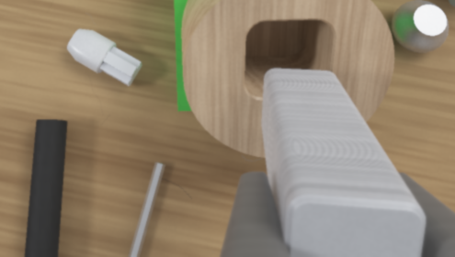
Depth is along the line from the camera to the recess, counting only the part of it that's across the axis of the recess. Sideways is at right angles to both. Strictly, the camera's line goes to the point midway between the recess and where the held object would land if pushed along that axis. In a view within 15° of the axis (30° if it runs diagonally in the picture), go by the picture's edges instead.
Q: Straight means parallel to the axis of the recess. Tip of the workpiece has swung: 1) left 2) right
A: 2
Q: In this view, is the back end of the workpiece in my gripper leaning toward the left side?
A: Yes
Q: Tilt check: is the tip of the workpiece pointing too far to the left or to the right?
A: right
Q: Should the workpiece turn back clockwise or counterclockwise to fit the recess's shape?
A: counterclockwise
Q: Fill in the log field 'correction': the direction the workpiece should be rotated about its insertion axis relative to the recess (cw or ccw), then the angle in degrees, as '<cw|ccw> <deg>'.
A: ccw 1.8
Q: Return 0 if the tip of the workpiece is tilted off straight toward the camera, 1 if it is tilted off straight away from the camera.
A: 1
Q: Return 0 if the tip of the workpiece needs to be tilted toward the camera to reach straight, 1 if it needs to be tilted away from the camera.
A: 0
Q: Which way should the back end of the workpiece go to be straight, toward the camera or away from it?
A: Away from the camera, by 13.0°.
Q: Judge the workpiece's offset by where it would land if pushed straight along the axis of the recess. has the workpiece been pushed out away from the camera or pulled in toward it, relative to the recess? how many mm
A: pushed out away from the camera, 7.5 mm
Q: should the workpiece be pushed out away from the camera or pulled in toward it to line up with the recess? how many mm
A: pulled in toward the camera, 7.5 mm
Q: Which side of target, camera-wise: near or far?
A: Far.
